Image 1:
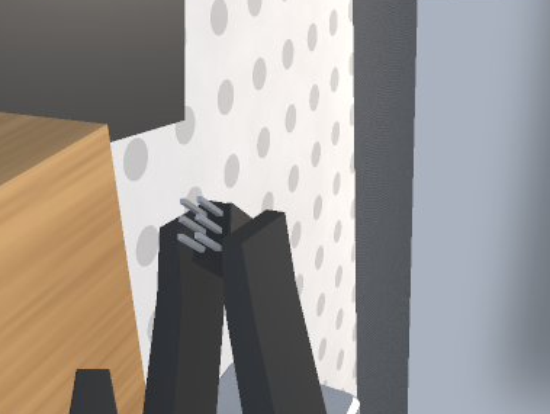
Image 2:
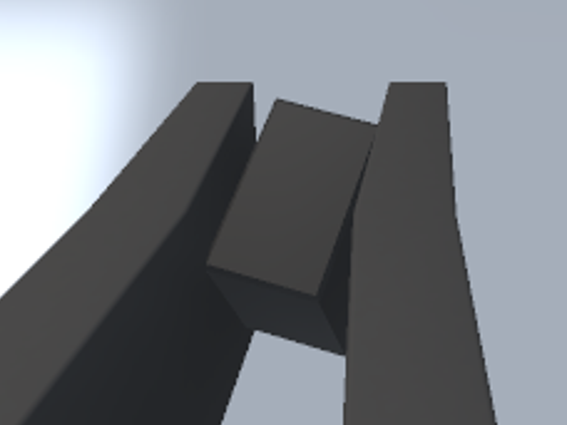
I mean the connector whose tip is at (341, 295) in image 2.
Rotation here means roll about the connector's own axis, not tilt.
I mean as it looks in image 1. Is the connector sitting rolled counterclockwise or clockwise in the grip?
Counterclockwise

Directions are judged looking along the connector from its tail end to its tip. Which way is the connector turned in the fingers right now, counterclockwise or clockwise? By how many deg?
14 deg clockwise
